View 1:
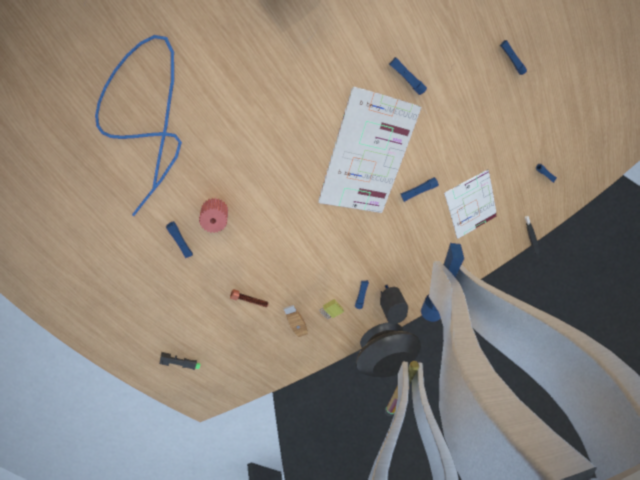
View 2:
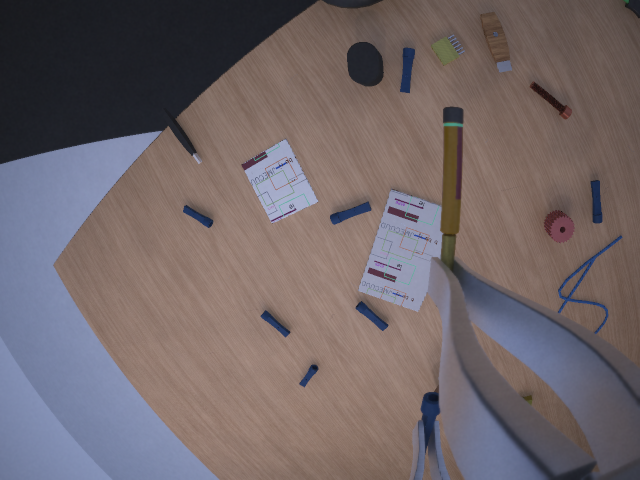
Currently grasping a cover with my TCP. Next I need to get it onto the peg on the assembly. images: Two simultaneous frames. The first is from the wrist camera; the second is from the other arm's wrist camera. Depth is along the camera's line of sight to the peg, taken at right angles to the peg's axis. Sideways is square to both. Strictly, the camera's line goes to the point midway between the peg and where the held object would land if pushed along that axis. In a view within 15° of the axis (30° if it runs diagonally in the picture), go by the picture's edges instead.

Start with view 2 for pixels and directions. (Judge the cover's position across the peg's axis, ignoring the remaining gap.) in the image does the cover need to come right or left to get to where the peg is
left
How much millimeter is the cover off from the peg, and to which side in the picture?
3 mm to the right
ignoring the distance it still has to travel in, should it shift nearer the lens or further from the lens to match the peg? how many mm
nearer the lens, 3 mm
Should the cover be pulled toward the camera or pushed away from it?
pulled
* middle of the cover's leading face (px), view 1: x=431, y=312
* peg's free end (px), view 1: x=415, y=364
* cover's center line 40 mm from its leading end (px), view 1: x=455, y=254
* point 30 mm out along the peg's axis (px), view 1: x=427, y=340
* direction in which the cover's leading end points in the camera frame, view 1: [-0.04, 0.75, 0.66]
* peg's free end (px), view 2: x=442, y=308
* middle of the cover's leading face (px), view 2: x=433, y=397
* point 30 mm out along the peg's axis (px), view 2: x=434, y=363
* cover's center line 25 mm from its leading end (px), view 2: x=424, y=430
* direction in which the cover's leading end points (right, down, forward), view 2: [0.03, -0.97, -0.24]
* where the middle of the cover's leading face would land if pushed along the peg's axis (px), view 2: x=448, y=306
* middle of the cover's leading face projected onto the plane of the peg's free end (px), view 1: x=409, y=362
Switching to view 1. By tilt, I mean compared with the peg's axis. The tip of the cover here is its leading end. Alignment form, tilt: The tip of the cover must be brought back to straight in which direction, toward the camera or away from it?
The tip must be brought back 2.3° away from the camera.
